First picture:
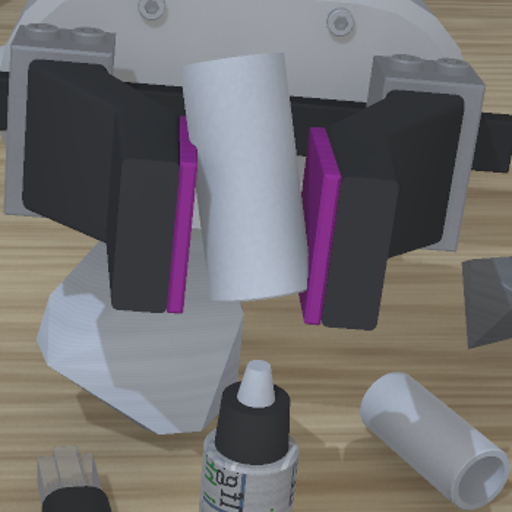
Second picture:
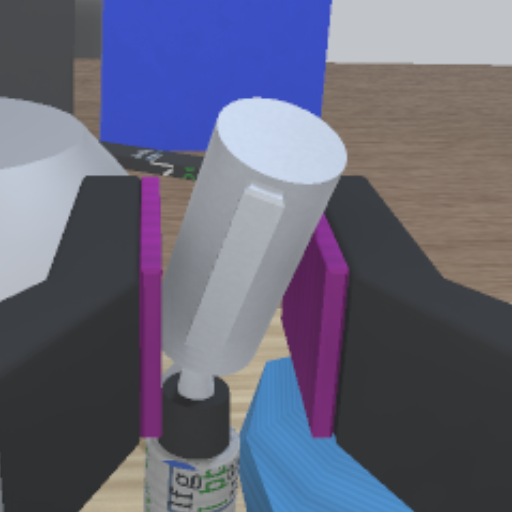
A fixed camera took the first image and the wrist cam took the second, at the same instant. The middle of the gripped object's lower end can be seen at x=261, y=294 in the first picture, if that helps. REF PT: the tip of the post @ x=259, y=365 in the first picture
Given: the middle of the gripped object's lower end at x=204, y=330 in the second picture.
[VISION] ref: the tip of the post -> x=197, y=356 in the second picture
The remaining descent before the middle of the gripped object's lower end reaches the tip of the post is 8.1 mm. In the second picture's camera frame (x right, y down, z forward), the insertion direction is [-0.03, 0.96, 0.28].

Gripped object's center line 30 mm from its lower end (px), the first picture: x=235, y=90
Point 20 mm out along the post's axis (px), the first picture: x=270, y=242
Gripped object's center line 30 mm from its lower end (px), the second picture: x=270, y=167
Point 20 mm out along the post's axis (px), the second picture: x=205, y=231
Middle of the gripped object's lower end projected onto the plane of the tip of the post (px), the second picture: x=200, y=382
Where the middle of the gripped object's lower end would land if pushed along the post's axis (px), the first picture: x=257, y=342
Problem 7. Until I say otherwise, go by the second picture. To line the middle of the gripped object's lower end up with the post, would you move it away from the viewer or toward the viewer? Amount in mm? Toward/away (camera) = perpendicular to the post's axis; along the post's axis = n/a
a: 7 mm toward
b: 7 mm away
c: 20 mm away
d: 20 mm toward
b
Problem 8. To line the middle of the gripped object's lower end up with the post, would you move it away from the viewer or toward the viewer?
Away
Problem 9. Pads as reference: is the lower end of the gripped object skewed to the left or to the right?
Left
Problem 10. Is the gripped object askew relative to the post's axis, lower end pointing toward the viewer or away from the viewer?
Away
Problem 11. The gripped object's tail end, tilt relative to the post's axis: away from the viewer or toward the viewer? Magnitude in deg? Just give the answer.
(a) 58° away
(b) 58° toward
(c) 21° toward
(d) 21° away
c
